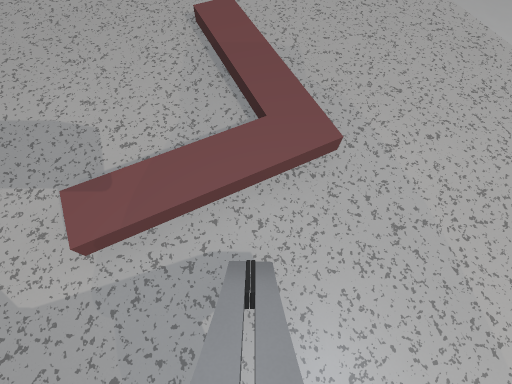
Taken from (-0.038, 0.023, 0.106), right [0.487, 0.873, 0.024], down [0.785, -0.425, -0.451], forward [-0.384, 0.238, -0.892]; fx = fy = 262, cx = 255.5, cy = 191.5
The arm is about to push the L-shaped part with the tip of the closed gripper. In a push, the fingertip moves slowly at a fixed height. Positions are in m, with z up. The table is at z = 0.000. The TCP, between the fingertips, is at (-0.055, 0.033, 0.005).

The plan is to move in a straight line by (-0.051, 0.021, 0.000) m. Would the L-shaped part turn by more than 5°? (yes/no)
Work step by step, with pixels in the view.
The push goes from (250, 267) to (237, 147).
In the view, it goes mostly up.
The center of mass is at (230, 108).
The push's line passes through the center of mass.
Pushing up, through the center of mass, slides it with almost no turn.
Answer: no

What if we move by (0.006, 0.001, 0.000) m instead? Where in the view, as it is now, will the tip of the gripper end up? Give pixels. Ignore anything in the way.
(261, 280)

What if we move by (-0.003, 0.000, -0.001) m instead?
(246, 261)

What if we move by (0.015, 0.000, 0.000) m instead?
(271, 306)

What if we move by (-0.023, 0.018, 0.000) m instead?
(261, 197)
